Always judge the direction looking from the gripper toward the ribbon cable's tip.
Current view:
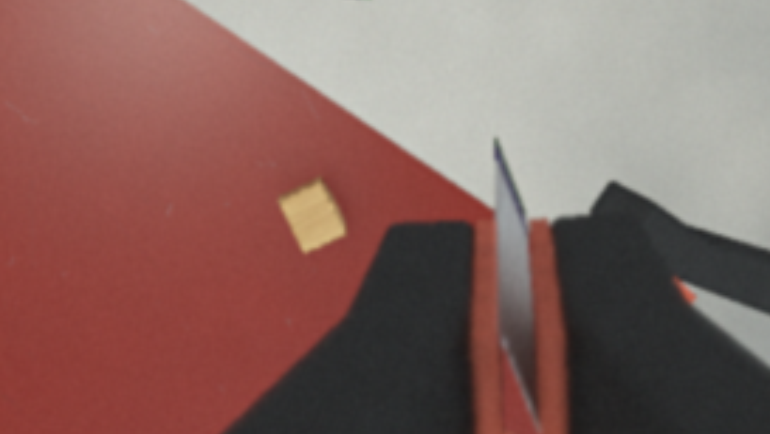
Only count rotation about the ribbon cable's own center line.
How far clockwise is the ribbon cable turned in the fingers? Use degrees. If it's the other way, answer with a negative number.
-18
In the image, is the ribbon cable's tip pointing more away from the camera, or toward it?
away
